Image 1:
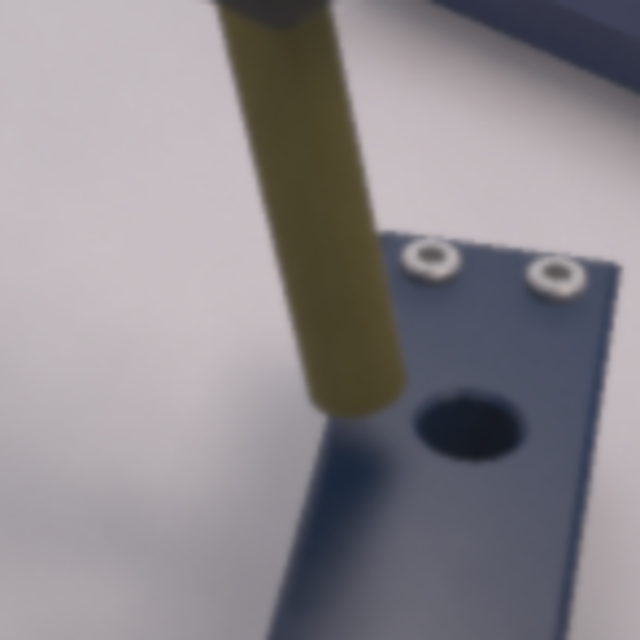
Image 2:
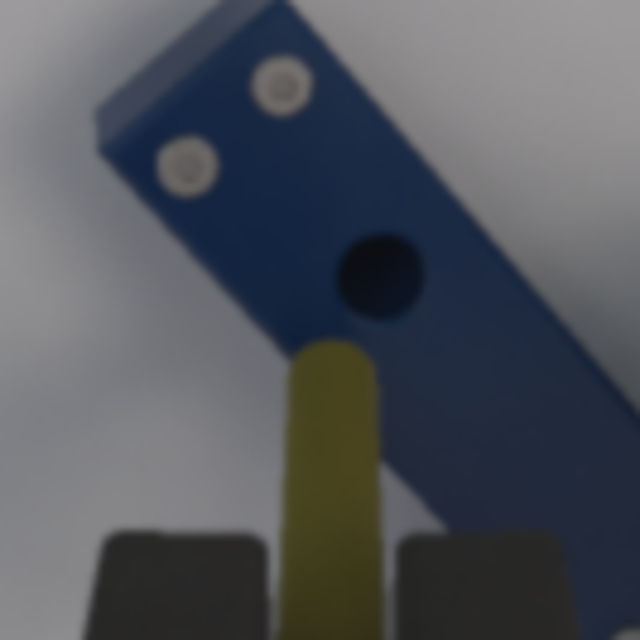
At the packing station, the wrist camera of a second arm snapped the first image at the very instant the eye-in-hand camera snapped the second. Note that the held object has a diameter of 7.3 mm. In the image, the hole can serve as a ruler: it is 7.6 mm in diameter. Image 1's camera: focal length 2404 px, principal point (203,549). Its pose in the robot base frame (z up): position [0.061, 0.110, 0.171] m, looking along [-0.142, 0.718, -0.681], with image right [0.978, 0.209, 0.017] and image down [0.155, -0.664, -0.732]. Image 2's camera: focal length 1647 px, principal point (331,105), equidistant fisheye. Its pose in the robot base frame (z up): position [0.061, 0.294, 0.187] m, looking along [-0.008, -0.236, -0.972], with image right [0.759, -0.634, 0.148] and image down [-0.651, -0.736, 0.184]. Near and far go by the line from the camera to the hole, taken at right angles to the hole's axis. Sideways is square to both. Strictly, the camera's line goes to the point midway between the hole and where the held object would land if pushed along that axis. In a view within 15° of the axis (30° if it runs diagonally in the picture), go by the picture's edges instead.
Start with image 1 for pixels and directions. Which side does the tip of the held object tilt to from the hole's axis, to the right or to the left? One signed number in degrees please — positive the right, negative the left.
13.1

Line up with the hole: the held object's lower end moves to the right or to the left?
right

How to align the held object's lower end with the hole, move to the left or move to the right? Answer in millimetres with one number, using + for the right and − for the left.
8.5

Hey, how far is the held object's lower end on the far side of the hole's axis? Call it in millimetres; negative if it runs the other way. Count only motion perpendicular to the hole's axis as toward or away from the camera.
-1.6

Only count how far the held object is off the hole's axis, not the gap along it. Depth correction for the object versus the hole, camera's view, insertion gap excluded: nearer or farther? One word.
farther

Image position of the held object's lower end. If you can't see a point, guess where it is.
(357,386)

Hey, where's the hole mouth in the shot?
(470,424)

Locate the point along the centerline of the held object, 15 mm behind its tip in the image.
(320,218)

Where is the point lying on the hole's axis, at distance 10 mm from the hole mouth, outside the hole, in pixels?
(483,316)

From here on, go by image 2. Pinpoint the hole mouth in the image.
(382,280)

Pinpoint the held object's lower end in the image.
(331,379)

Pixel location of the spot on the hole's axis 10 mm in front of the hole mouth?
(404,316)

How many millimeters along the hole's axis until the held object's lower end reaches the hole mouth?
4.0 mm

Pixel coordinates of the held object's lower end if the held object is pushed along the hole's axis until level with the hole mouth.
(324,363)

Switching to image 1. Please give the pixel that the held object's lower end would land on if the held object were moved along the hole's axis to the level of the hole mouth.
(354,427)
